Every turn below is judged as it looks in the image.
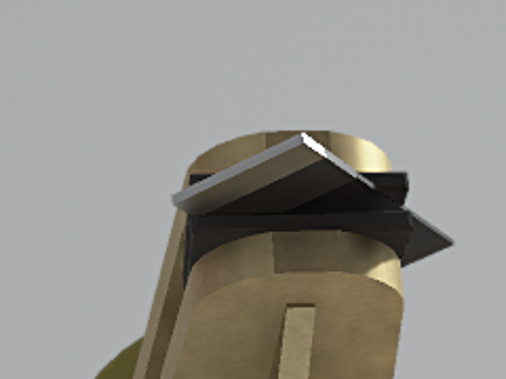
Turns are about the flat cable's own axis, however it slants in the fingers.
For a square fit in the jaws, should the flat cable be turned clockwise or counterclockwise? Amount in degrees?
Clockwise, 7°
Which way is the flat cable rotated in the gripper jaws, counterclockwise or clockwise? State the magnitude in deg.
Counterclockwise, 7°
